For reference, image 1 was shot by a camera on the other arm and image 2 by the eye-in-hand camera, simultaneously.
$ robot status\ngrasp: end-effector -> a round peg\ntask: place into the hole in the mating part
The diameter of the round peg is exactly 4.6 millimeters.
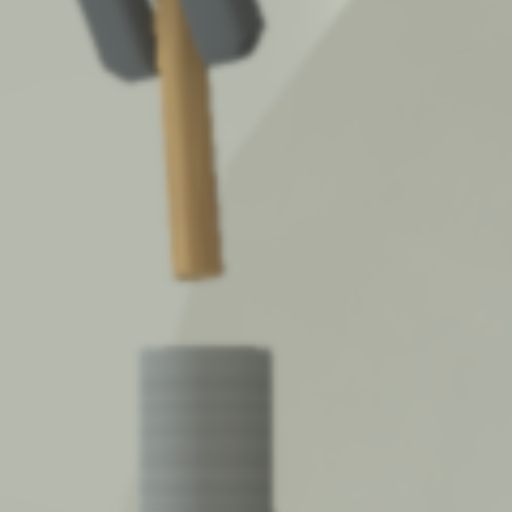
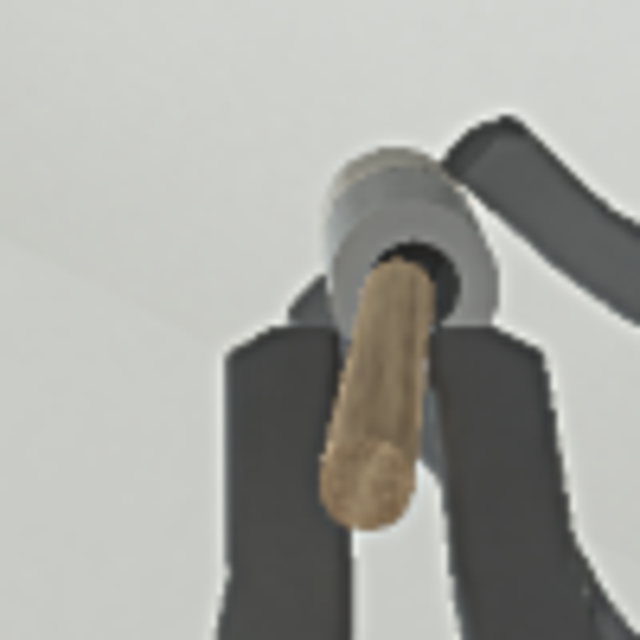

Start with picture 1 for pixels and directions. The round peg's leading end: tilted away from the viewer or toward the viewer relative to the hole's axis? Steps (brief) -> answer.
Leading end at (198, 276)
20 mm back along its center line: (183, 62)
If it were straight, that would be at (196, 58)
The difference has a component of 3.3 px away from the viewer
At about 2.7 px/mm, that's 3.3 / 2.7 = 1.2 mm
Its back end leans asin(1.2 / 20) = 3° that way, so its leading end points toward the viewer
Answer: Toward
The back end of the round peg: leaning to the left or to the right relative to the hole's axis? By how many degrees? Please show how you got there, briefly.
Leading end at (198, 276)
20 mm back along its center line: (183, 62)
If it were straight, that would be at (196, 58)
The difference has a component of 12.8 px to the left
At about 10.97 px/mm, that's 12.8 / 10.97 = 1.2 mm
Its back end leans asin(1.2 / 20) = 3° that way, so its leading end points to the right
Answer: 3° left
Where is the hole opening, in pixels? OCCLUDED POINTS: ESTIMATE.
(204, 350)
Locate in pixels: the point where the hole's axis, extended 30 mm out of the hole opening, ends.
(201, 18)
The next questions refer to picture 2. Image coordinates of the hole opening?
(414, 287)
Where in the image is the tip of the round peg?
(397, 294)
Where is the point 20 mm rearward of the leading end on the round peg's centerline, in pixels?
(386, 362)
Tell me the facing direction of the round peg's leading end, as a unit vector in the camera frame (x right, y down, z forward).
[0.13, -0.06, 0.99]
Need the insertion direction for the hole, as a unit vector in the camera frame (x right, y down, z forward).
[0.04, -0.07, 1.00]
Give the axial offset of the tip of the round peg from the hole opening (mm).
6.8
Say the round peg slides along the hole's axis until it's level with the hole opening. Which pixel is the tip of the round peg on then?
(392, 274)
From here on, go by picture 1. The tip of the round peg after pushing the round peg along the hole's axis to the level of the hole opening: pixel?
(198, 352)
